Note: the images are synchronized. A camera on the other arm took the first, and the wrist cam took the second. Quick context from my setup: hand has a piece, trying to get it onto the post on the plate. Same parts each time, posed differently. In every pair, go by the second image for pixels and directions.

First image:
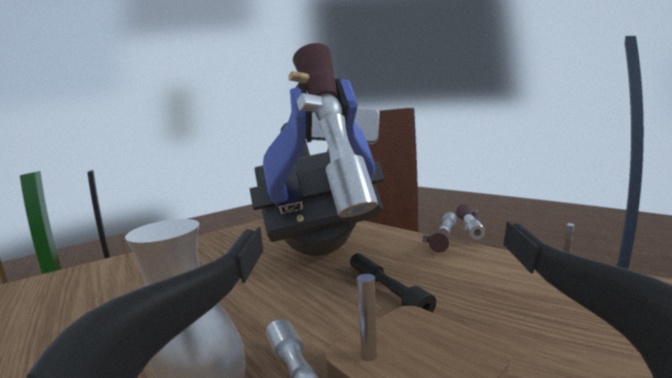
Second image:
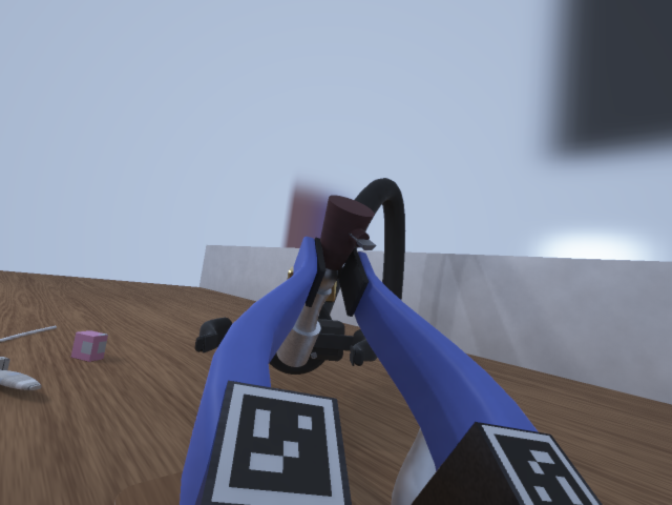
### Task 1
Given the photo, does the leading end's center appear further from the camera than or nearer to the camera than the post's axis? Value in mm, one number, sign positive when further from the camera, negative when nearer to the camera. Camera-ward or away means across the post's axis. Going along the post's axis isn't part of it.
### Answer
3
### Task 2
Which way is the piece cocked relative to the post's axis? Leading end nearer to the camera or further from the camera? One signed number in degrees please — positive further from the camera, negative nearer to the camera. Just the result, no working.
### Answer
30
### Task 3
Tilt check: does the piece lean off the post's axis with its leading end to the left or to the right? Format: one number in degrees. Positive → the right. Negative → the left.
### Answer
-11
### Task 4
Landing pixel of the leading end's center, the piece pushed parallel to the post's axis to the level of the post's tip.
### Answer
(283, 420)
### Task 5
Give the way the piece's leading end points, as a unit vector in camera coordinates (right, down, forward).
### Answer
[-0.34, 0.86, 0.39]
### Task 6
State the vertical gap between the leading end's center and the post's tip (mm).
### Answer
29 mm

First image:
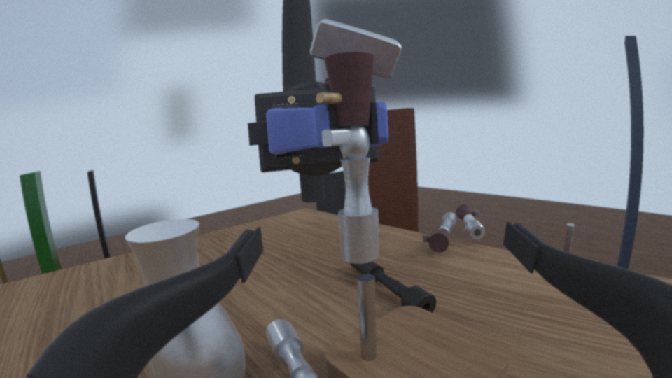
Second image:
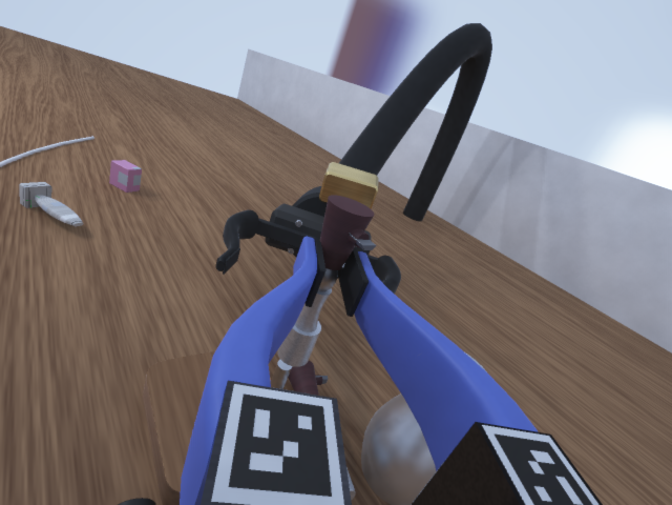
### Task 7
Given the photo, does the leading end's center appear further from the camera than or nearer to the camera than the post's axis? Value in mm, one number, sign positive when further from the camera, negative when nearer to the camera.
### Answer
-2
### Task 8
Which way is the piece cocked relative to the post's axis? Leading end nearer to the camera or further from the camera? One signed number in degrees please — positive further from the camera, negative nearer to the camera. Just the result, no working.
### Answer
0
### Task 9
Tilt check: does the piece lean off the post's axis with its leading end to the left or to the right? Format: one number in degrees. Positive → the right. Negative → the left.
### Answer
0
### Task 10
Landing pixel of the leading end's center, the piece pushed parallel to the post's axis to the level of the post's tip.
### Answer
(287, 368)
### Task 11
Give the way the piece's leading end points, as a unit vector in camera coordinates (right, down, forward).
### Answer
[-0.33, 0.86, 0.39]
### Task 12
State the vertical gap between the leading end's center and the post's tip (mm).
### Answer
9 mm

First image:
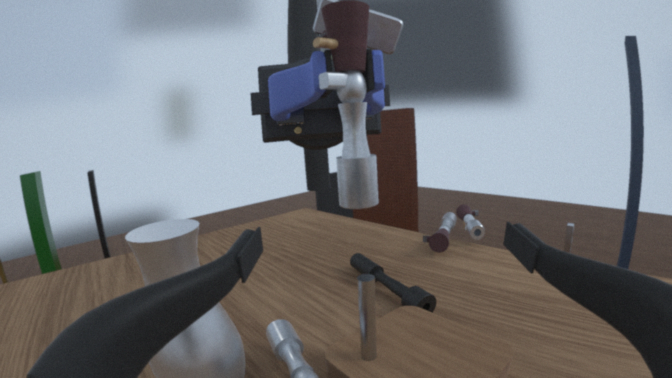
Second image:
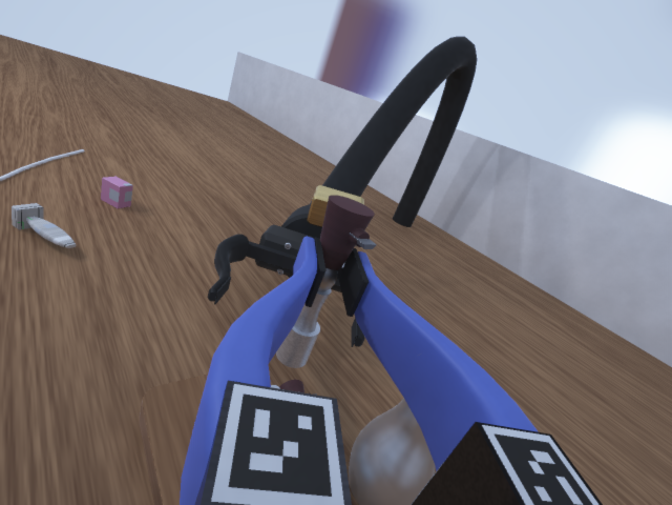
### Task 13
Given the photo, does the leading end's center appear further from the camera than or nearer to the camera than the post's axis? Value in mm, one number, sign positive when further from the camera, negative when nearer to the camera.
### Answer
-5
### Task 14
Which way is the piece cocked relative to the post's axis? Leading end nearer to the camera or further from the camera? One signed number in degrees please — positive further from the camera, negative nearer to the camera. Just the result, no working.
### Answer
-1
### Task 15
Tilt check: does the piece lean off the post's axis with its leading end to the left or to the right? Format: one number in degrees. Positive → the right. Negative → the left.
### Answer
0
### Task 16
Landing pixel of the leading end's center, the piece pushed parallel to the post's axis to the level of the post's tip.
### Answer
(274, 399)
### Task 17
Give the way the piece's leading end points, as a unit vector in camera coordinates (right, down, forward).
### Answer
[-0.34, 0.86, 0.37]
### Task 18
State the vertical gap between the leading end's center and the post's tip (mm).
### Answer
29 mm

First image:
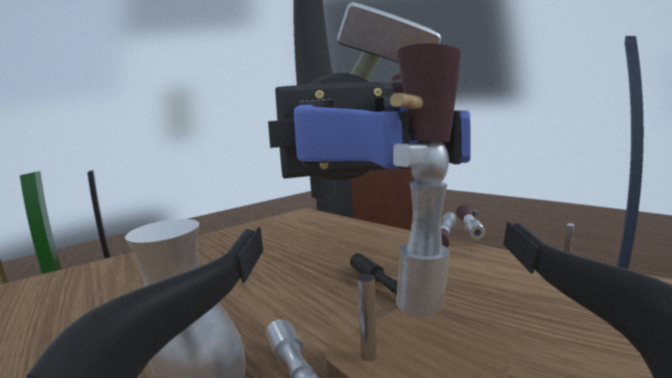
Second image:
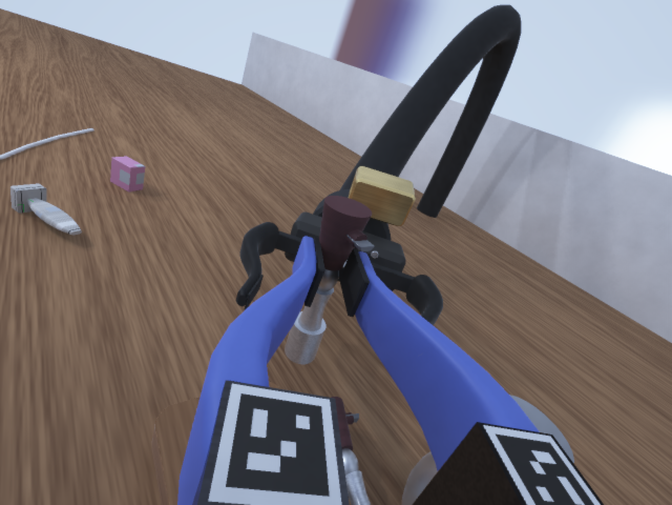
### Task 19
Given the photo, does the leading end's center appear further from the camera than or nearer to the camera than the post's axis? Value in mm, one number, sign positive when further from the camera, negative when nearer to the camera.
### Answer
25
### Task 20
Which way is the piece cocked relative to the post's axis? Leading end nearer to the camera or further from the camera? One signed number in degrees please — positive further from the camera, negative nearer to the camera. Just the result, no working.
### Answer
2
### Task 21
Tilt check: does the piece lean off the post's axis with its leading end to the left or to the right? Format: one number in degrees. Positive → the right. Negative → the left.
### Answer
4
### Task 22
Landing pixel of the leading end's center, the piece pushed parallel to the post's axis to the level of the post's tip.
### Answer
(297, 357)
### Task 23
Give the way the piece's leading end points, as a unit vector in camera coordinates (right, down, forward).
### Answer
[-0.27, 0.85, 0.45]
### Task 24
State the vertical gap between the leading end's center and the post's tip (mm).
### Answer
3 mm
